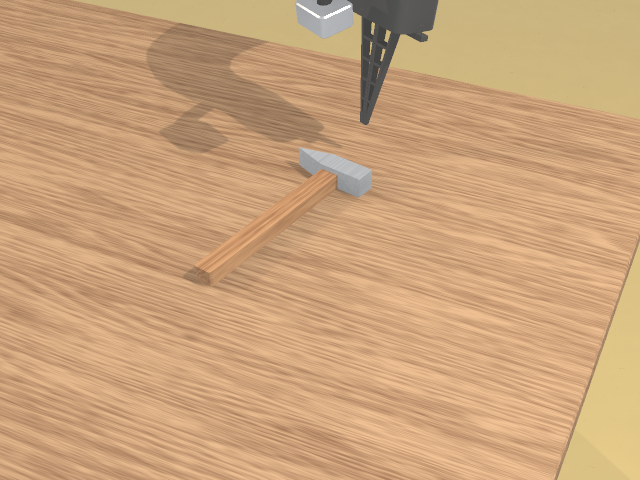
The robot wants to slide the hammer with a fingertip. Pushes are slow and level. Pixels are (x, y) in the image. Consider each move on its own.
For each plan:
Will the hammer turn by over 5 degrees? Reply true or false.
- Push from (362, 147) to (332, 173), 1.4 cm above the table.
false
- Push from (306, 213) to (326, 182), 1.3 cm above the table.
true
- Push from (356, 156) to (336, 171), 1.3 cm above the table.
false
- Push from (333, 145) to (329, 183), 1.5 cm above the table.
false
